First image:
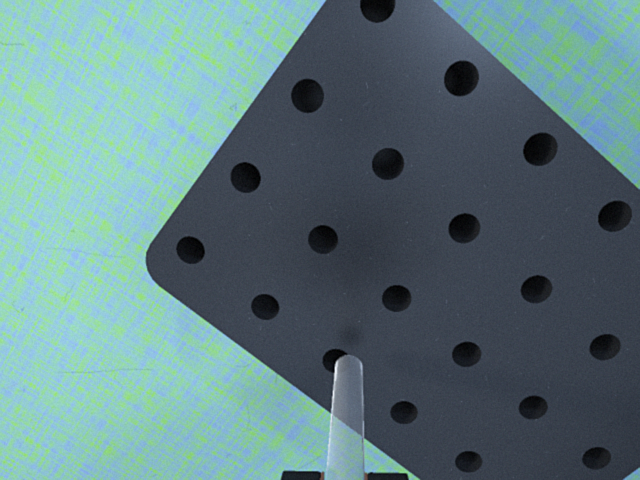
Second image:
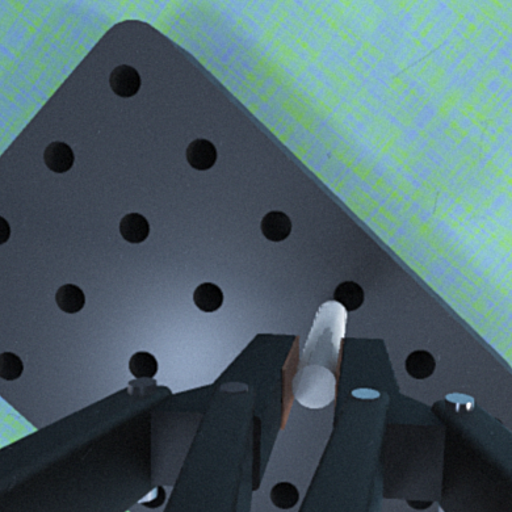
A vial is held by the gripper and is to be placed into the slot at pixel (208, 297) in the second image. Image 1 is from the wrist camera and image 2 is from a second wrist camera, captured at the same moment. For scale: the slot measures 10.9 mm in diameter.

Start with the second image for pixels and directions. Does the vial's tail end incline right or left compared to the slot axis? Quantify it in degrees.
0°
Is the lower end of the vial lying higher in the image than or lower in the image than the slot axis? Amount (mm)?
lower, 3.5 mm
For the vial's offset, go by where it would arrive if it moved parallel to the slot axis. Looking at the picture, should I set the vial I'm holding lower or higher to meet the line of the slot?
higher
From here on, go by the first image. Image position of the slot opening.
(466,354)
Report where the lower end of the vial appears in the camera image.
(348,365)
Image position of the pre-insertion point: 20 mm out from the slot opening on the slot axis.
(480,385)
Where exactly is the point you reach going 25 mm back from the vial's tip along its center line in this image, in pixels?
(347,410)
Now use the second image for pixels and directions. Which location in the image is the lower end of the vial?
(331,315)
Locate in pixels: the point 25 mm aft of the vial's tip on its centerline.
(327,334)
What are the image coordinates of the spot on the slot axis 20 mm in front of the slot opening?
(192,309)
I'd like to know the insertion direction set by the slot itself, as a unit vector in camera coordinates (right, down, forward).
[0.04, -0.14, 0.99]
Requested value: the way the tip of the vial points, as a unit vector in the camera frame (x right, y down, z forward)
[0.04, -0.14, 0.99]
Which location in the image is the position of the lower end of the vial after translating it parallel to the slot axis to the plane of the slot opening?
(333,308)
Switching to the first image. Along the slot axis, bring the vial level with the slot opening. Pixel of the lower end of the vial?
(349,350)
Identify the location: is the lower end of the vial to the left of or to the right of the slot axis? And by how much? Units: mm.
left, 43.0 mm
